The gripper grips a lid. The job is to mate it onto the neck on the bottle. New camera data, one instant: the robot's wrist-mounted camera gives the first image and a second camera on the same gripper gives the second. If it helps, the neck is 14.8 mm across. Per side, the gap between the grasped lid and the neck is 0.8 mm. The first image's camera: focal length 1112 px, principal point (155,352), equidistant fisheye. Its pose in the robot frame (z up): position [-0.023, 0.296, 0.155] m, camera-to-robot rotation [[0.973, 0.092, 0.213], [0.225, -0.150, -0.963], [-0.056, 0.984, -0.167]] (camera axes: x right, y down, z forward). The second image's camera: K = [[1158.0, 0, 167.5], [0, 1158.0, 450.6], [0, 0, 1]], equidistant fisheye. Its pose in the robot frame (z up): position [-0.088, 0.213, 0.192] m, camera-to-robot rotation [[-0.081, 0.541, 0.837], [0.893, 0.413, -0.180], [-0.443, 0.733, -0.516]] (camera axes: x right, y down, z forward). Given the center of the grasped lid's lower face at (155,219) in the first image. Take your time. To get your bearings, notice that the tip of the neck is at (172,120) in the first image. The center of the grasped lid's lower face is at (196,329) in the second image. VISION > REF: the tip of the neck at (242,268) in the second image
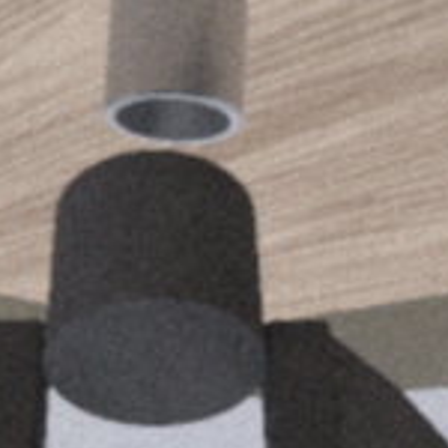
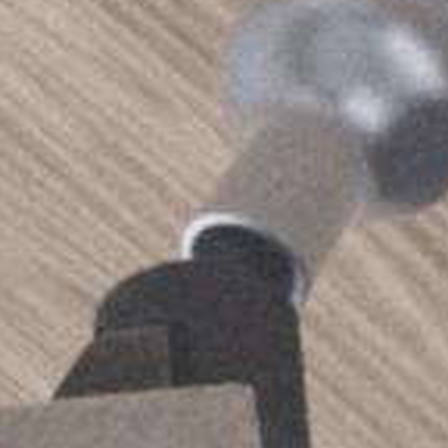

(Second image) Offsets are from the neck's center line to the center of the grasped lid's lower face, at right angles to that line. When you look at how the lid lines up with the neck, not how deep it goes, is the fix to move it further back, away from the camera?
Yes
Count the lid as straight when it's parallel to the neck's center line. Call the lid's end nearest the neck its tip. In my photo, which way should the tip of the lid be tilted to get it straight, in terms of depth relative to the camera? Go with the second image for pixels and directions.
Toward the camera
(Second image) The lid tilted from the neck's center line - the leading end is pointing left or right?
left
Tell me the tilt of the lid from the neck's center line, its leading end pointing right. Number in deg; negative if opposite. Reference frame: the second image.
-24
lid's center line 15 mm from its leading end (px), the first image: (155,339)
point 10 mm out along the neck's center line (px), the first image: (167,212)
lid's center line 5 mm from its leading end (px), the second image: (197,368)
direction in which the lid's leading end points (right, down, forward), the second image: [0.00, -0.81, 0.58]
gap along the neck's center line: 10.8 mm
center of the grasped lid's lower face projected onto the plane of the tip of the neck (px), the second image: (240,259)
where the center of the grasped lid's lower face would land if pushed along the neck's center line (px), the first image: (161,120)
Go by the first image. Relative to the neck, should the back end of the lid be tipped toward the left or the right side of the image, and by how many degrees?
Toward the left side, 3 degrees
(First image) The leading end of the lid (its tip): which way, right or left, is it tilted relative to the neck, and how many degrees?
Left, 3°
